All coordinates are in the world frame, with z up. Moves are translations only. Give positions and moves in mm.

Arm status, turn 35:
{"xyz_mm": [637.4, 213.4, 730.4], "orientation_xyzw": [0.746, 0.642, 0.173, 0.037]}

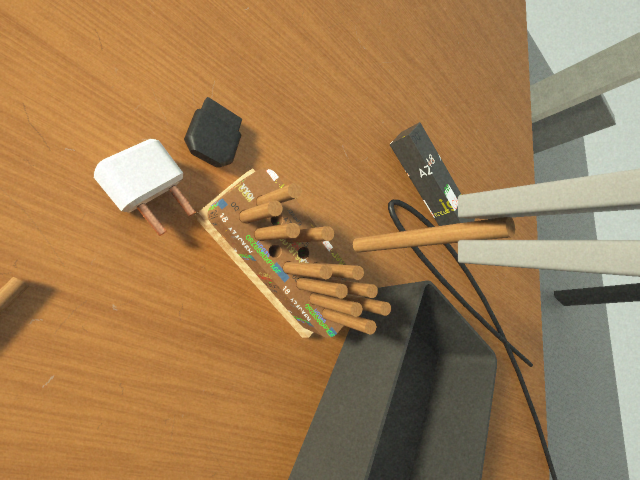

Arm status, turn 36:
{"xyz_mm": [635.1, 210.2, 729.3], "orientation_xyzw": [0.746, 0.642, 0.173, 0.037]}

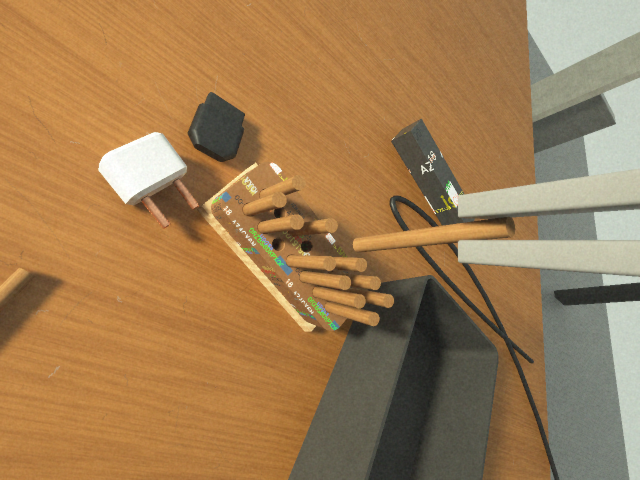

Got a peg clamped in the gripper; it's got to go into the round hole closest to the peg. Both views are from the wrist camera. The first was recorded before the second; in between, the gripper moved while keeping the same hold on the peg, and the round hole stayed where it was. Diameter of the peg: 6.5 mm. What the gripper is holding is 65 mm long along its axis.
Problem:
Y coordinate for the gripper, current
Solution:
210.2
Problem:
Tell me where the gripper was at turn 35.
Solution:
[637.4, 213.4, 730.4]
